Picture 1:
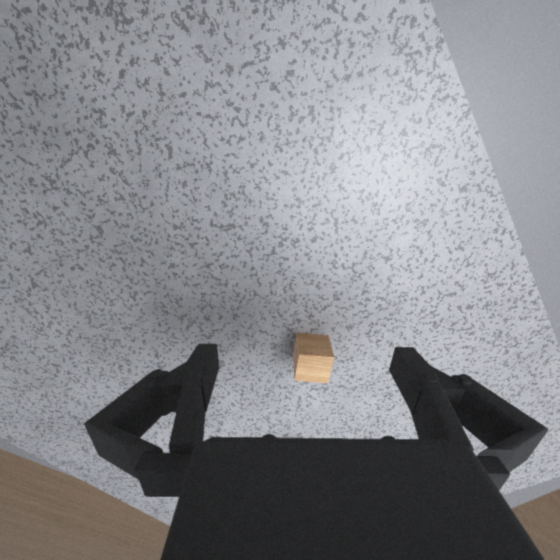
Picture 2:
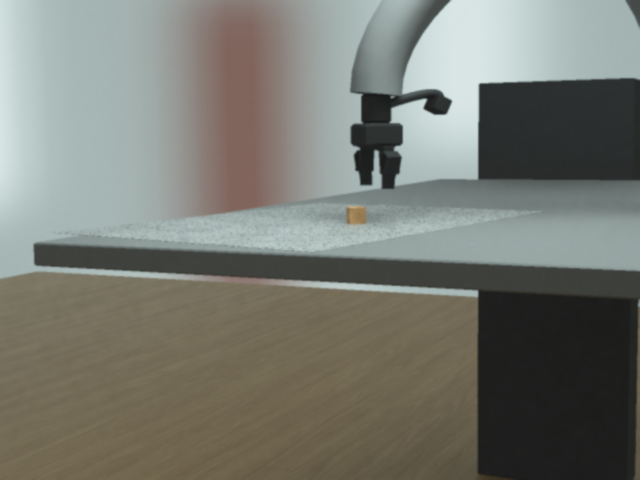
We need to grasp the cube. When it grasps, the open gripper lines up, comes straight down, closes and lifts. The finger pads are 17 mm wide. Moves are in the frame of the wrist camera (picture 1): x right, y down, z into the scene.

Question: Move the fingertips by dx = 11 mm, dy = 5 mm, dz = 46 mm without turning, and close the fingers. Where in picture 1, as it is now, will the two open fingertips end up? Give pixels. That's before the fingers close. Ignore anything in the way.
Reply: [250, 343] and [379, 345]

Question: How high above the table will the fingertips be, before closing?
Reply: 11 mm

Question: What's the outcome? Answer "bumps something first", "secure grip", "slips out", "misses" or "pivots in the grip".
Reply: secure grip

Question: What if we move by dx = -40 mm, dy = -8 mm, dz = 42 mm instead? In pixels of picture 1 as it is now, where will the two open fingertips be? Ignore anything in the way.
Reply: [174, 326] and [307, 328]

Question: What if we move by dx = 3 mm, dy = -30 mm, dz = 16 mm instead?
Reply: [230, 297] and [385, 300]
